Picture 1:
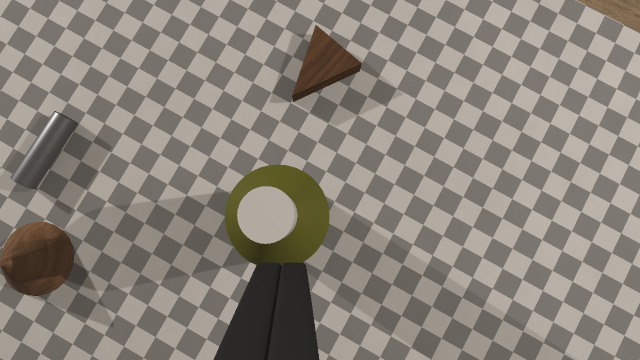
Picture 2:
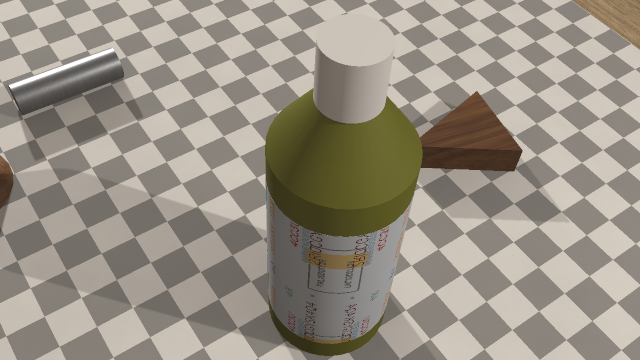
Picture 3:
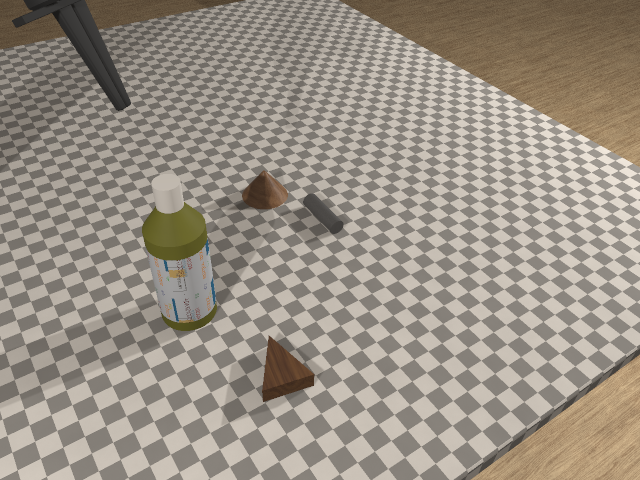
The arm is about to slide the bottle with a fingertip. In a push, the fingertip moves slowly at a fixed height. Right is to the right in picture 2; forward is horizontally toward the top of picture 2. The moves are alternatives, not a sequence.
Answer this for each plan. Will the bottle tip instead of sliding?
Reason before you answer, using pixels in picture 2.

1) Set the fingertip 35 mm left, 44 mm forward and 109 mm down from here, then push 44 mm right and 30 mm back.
Center of mass: (335, 222)
Path: (275, 49) to (392, 106)
The push is 165 mm up, and the edge of the base is 33 mm past the center of mass.
Tipping takes table friction over about 0.2, and most tables have more.
Answer: Yes.

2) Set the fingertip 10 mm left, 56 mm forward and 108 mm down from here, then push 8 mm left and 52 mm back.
Center of mass: (335, 222)
Path: (338, 30) to (320, 123)
The push is 165 mm up, and the edge of the base is 33 mm past the center of mass.
Tipping takes table friction over about 0.2, and most tables have more.
Answer: Yes.
